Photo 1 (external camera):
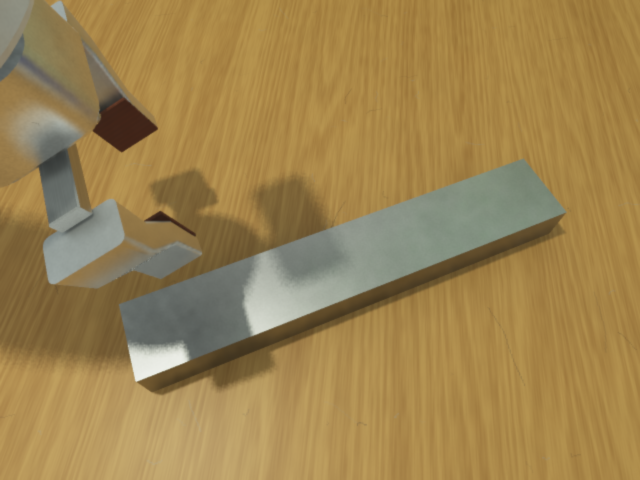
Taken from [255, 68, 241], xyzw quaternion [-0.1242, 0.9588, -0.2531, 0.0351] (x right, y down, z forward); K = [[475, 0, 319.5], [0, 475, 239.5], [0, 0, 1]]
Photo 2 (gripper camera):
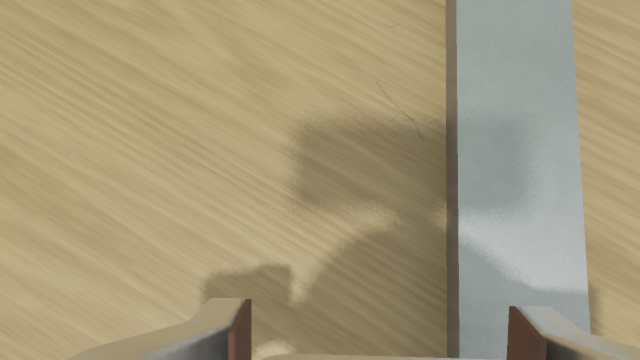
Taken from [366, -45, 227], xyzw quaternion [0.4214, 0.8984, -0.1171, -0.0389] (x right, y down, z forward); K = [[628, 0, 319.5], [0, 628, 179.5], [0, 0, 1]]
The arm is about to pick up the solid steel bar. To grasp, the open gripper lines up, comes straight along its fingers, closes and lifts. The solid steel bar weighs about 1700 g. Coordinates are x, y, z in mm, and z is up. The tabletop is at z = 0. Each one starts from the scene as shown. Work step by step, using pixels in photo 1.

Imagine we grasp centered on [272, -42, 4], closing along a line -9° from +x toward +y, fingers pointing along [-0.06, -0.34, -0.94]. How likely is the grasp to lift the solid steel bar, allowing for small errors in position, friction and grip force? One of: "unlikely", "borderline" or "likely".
Open fingertips: [291, 257] and [398, 300]
Their height above the table: 4 mm
Way in: a finger hits the solid steel bar at [256, 262].
Answer: unlikely

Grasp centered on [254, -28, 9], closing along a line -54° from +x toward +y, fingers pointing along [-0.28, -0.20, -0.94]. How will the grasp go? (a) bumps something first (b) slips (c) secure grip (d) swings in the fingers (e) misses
Open fingertips: [347, 255] and [397, 363]
Their height above the table: 9 mm
Way in: a finger hits the solid steel bar at [312, 238].
Answer: a
